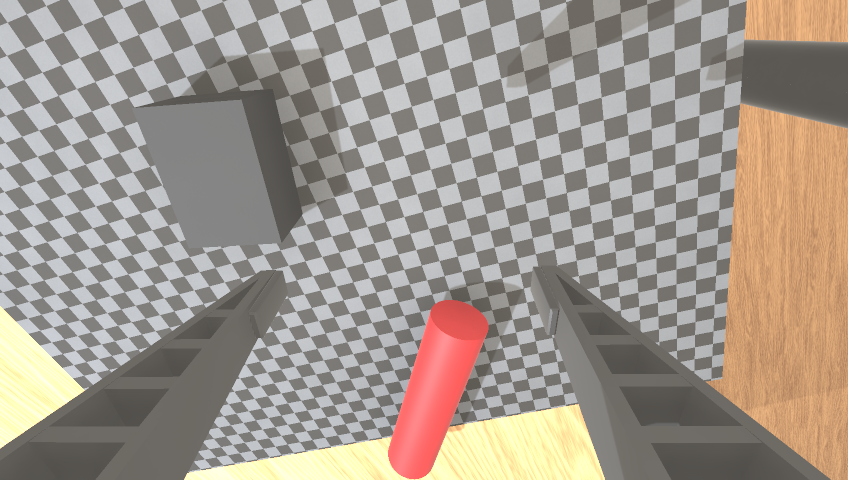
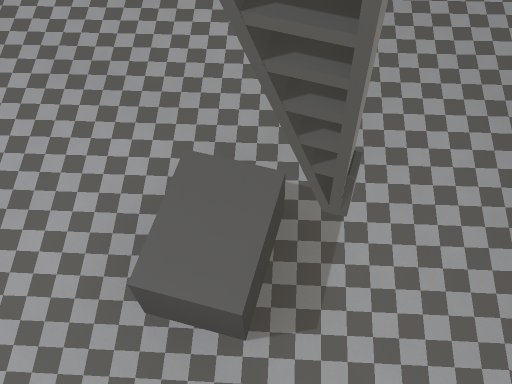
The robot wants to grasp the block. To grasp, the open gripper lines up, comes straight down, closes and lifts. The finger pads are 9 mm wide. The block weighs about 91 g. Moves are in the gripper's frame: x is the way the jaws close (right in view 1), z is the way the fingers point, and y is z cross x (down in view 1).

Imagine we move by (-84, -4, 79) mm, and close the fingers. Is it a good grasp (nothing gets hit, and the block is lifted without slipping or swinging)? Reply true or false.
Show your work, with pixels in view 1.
Open fingertips: (169, 185) and (319, 181)
Their height above the table: 19 mm
Way in: clear.
The fingers overlap it by 15 mm from their tips.
Width at the pads: 46 mm
Once gripped, the pads press on it head-on.
Weight: about 91 g
Center of mass: (230, 169), 7 mm horizontally from the middle of where it's gripped
The pads can hold that.
Answer: true

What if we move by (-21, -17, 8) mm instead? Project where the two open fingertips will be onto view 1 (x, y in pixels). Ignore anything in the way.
(214, 221) and (458, 216)

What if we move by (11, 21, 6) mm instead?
(336, 323) and (554, 321)

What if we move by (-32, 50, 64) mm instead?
(286, 293) and (430, 291)

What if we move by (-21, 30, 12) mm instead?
(258, 332) and (458, 330)

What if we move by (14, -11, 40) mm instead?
(352, 198) and (548, 193)

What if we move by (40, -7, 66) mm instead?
(422, 183) and (592, 178)

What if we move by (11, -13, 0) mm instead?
(314, 242) and (575, 237)

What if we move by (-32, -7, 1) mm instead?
(177, 261) and (422, 257)
